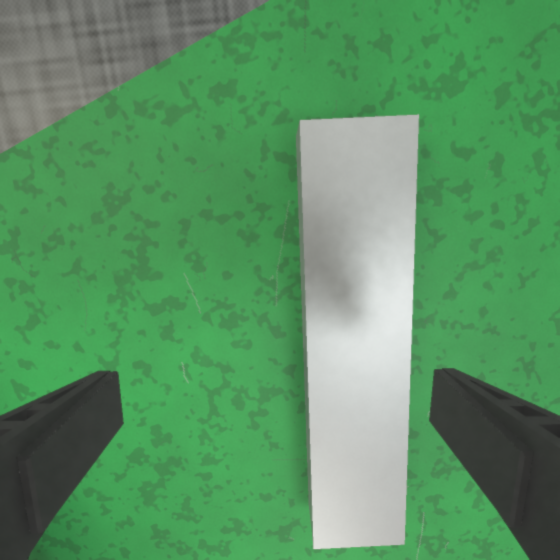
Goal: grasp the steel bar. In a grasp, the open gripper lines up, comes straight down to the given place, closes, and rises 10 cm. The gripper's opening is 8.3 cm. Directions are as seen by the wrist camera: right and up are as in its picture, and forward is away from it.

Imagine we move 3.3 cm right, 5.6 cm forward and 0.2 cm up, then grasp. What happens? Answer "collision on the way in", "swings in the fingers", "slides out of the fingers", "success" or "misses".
success

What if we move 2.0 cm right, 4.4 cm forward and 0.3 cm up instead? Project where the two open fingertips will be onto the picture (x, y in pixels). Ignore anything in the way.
(225, 348) and (428, 347)

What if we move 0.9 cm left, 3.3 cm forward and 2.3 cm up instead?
(143, 303) and (365, 302)
